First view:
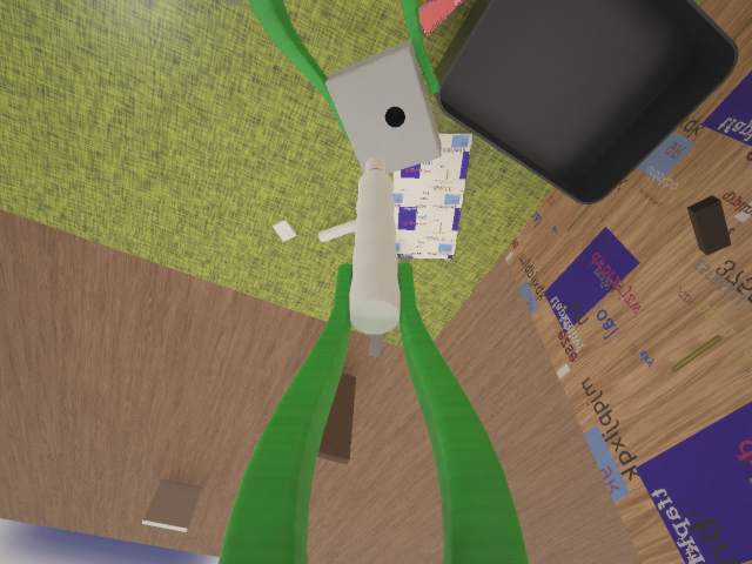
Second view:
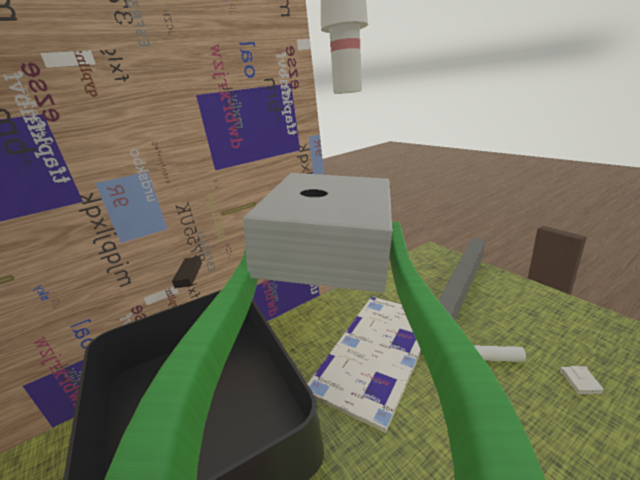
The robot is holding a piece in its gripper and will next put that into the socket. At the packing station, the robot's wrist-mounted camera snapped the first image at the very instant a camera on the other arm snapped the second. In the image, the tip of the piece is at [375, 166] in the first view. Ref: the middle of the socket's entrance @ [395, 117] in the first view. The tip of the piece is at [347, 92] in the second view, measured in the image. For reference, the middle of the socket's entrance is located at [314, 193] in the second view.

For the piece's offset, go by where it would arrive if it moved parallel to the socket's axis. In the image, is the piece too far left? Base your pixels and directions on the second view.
No
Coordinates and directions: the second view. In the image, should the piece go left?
Yes
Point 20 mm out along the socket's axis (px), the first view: [390, 133]
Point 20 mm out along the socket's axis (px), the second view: [314, 127]
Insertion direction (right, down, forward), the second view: [-0.02, 0.90, 0.43]
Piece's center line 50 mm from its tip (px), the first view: [375, 236]
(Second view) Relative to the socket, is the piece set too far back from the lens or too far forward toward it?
Too far back from the lens, 6 mm.
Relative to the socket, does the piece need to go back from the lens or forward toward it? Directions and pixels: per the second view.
Forward toward the lens, 6 mm.
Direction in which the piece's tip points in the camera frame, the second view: [0.09, 0.93, 0.37]
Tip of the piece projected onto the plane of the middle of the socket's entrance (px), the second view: [342, 188]
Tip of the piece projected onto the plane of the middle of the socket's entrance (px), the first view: [383, 139]
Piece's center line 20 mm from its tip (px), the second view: [343, 13]
